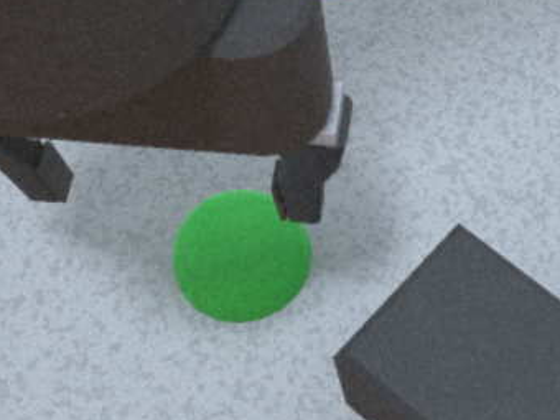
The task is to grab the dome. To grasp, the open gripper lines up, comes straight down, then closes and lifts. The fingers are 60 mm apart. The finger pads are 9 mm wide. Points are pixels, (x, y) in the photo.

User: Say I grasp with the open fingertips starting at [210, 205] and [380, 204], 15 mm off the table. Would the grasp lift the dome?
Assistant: No.
